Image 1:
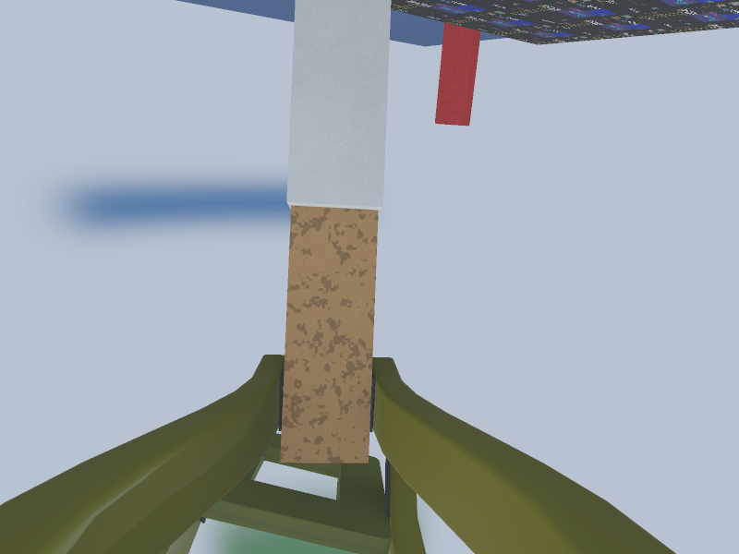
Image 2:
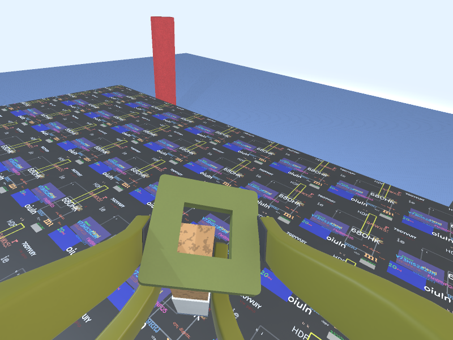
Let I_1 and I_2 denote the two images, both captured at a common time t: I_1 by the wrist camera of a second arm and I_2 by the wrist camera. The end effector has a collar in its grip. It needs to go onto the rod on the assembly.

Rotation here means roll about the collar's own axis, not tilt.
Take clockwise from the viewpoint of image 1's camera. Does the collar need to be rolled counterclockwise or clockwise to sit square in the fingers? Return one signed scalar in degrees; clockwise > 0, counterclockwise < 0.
3
